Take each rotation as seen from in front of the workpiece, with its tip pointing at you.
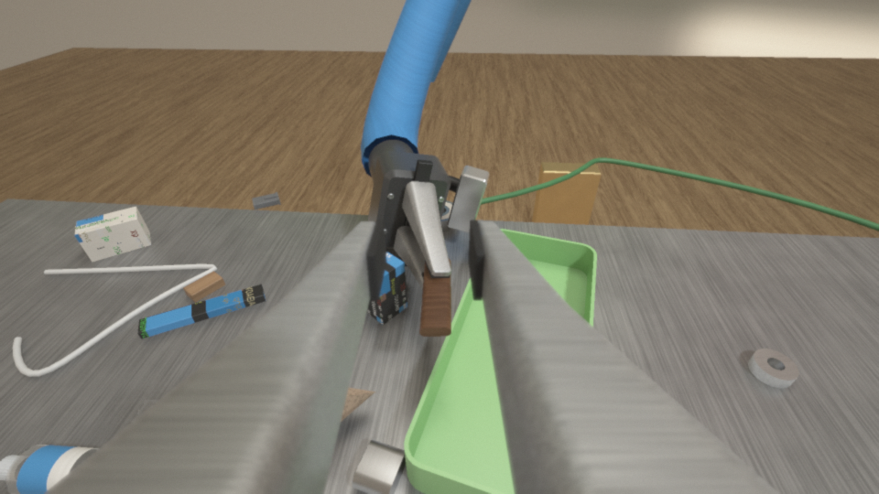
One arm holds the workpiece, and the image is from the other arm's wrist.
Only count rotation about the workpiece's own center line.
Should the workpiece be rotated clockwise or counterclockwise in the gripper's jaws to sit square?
clockwise
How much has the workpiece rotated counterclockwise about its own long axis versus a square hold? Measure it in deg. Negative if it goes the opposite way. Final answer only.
16
